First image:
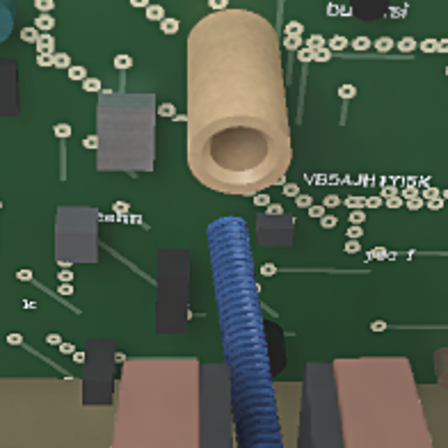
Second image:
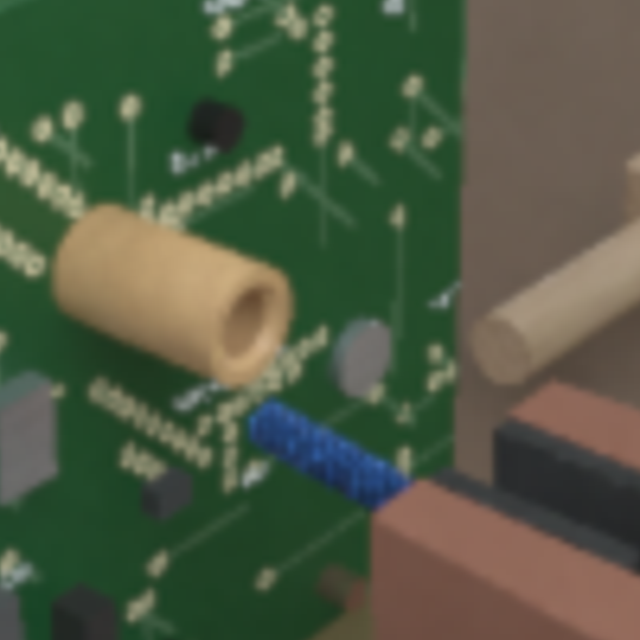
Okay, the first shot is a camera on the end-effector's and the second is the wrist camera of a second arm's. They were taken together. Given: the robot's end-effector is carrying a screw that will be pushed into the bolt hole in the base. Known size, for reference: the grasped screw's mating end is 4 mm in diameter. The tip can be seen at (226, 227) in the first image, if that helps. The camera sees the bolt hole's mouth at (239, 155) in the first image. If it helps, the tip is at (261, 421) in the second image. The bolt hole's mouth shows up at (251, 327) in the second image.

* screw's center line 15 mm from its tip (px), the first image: (249, 377)
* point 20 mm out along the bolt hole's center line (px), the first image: (250, 328)
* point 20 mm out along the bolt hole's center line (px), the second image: (454, 413)
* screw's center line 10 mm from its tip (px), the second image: (365, 479)
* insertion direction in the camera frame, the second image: [-0.78, -0.29, 0.55]
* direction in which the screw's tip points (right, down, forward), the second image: [-0.83, -0.43, 0.36]
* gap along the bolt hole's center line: 1.7 mm
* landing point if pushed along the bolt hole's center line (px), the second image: (245, 414)
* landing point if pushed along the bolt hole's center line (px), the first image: (226, 214)
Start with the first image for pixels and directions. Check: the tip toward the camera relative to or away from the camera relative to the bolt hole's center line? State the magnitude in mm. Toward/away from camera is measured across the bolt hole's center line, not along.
7.5 mm away
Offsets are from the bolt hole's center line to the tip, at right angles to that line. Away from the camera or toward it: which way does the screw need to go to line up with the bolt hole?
toward
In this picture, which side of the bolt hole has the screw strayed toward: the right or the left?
It has strayed toward the left.
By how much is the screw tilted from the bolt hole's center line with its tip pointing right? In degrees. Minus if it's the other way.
-5
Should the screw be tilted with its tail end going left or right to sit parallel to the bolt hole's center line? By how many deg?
5 degrees left
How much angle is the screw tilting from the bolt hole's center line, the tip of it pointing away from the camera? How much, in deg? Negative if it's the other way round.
-12
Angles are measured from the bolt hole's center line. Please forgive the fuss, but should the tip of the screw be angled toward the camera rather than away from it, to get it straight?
No
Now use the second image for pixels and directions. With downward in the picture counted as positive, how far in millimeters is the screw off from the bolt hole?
+6.4 mm
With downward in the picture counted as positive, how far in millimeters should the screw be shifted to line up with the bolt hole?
-6.4 mm
